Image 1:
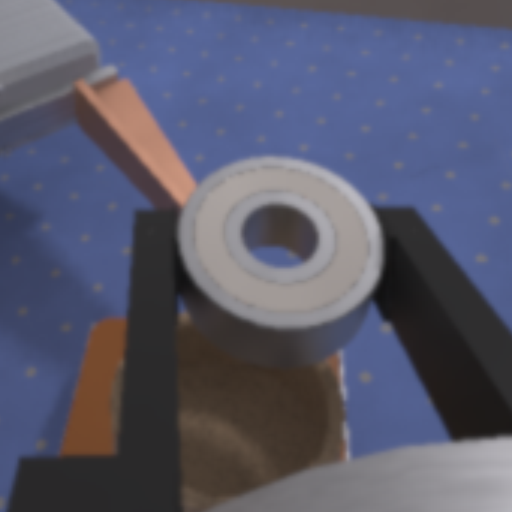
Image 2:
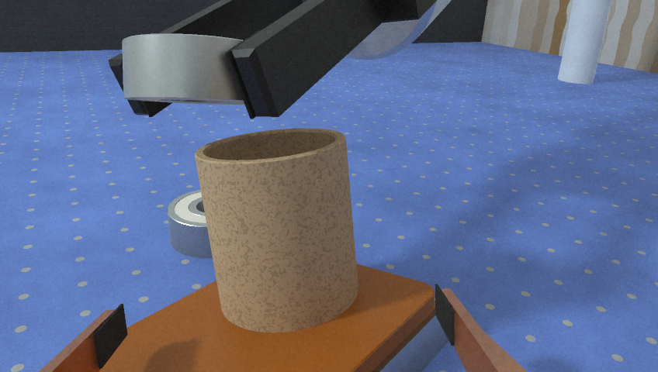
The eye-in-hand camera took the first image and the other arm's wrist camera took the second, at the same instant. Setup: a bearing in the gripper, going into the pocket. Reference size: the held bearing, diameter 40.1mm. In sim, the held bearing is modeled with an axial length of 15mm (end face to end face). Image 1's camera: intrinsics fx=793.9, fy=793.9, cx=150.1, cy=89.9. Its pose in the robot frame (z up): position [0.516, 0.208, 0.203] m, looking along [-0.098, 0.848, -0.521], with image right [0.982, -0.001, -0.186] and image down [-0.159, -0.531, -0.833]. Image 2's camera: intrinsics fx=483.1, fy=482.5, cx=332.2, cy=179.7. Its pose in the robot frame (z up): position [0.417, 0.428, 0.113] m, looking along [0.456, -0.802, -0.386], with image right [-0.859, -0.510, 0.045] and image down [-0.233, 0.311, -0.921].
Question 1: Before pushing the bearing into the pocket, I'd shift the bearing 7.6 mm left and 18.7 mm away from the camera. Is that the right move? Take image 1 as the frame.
No. That move goes the wrong way. Swing the bearing's rear end 12° away from the camera, pivoting on its leading end. Shift the bearing 7.6 mm left and 18.7 mm toward the camera. Then slide it straight in.
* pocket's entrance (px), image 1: (226, 396)
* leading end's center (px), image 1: (273, 277)
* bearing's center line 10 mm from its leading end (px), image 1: (277, 250)
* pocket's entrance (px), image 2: (271, 142)
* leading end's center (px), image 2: (198, 101)
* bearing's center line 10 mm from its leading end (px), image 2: (198, 66)
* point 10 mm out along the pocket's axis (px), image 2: (267, 111)
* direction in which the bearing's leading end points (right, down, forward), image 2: [-0.02, 0.99, 0.11]
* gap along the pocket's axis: 15.9 mm
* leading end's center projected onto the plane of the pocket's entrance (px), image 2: (207, 154)
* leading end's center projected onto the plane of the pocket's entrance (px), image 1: (268, 327)
